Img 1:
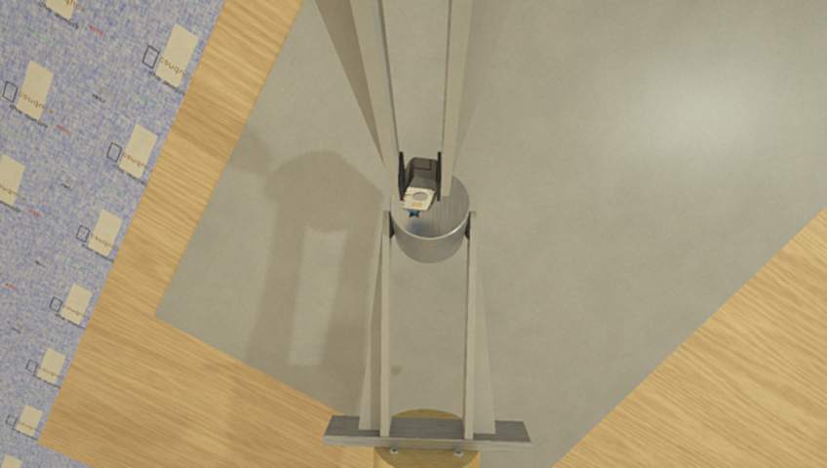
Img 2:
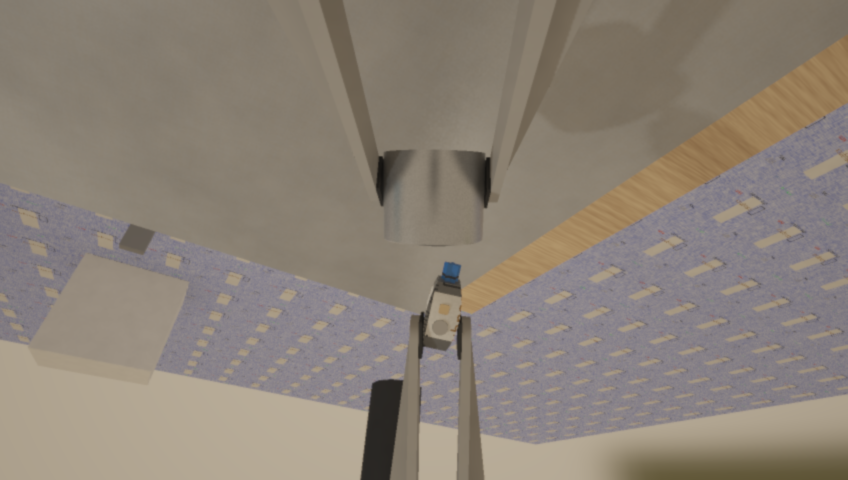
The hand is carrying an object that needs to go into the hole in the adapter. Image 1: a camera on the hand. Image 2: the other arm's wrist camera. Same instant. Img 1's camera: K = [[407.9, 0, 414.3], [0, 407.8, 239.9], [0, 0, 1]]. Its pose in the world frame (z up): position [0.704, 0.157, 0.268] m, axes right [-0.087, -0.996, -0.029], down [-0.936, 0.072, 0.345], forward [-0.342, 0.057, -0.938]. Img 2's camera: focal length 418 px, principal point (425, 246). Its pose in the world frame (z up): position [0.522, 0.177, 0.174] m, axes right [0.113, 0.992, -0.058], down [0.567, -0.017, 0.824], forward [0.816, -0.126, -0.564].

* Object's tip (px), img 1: (412, 208)
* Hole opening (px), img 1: (414, 211)
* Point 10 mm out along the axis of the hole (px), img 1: (413, 201)
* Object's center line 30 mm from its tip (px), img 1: (424, 172)
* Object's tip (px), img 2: (453, 263)
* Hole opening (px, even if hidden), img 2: (451, 241)
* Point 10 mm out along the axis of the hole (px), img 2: (451, 267)
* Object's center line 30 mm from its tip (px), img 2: (436, 338)
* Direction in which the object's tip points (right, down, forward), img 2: [0.20, -0.96, -0.17]
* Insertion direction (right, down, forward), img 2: [0.01, -0.99, -0.16]
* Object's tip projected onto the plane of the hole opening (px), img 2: (453, 242)
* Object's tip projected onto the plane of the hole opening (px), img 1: (412, 216)

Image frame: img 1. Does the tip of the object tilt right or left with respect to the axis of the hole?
Left

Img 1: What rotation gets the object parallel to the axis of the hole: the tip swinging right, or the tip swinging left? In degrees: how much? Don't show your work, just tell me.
Right, 11°

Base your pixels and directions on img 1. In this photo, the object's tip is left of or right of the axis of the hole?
Left

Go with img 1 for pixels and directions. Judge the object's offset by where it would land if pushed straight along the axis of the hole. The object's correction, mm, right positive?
0.9 mm

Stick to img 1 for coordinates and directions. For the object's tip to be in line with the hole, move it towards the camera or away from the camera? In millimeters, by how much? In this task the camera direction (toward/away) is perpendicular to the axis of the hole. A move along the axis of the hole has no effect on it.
Away, 2.5 mm

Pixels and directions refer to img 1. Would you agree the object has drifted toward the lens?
Yes

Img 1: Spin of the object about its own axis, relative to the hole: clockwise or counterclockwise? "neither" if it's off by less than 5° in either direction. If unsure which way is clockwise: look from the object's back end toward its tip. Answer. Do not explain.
neither
